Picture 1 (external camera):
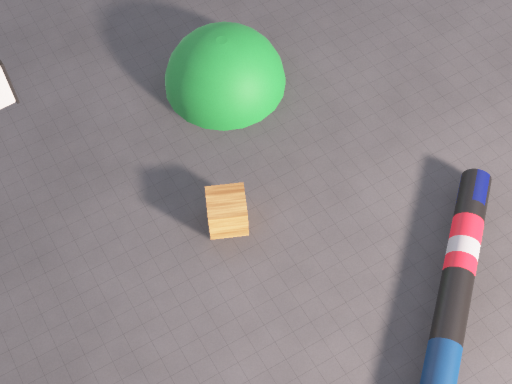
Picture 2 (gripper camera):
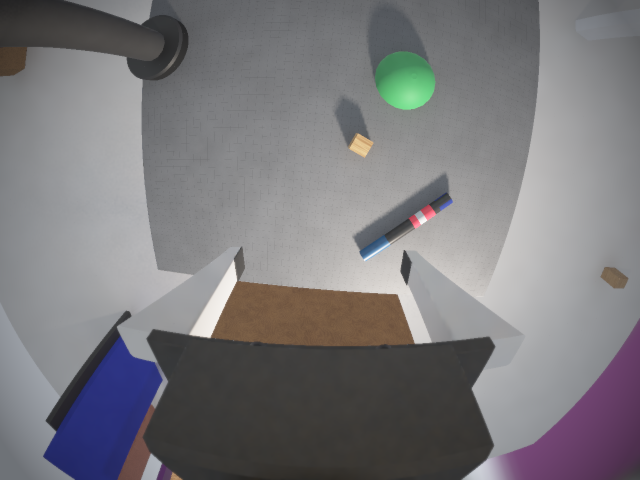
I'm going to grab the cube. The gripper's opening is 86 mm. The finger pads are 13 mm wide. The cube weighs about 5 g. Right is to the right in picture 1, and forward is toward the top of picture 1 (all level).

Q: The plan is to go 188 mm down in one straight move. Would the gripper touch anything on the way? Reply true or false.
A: false
